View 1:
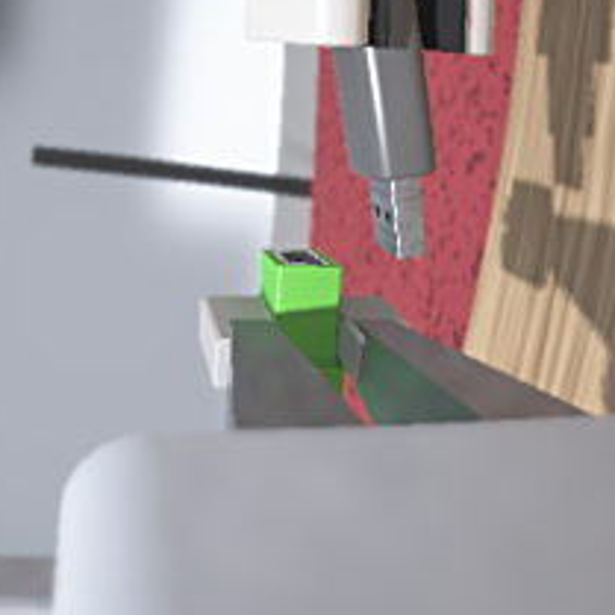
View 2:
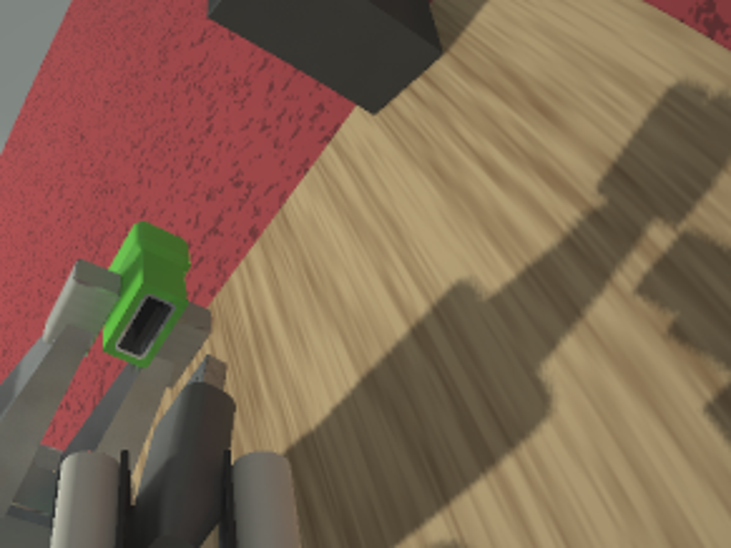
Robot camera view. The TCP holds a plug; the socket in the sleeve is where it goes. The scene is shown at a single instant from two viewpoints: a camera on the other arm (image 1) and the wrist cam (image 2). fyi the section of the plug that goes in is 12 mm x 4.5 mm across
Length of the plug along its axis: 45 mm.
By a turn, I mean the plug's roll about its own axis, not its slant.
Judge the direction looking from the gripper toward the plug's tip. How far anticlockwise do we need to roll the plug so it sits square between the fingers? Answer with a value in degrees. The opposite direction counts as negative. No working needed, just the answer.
28

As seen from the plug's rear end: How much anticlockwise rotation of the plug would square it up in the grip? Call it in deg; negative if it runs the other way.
28

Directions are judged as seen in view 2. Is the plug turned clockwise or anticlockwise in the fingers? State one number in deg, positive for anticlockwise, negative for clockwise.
-28

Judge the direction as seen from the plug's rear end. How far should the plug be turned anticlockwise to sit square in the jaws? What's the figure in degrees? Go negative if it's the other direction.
28
